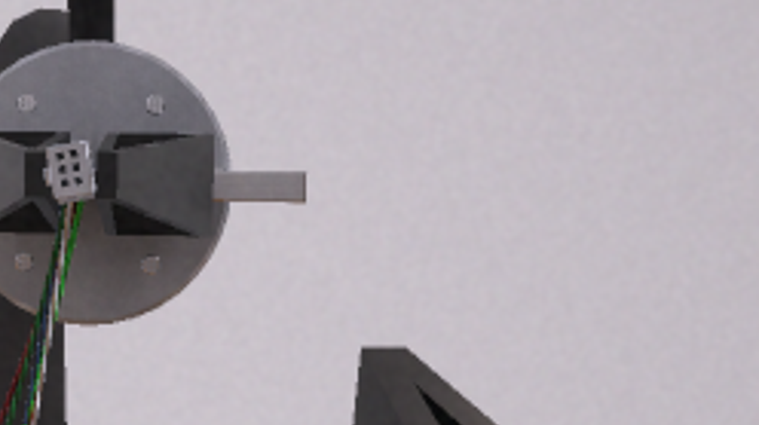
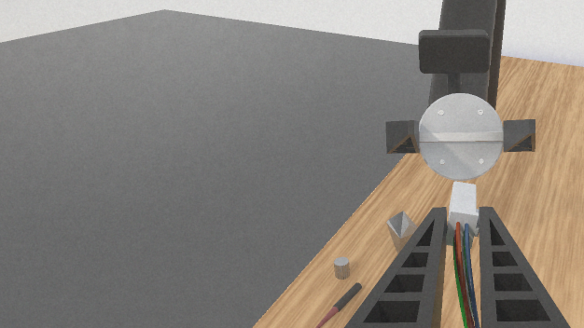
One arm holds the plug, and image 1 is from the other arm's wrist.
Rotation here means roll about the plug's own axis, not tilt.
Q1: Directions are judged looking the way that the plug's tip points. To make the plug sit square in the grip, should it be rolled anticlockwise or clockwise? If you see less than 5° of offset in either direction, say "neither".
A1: anticlockwise

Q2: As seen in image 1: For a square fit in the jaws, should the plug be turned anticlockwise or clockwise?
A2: clockwise
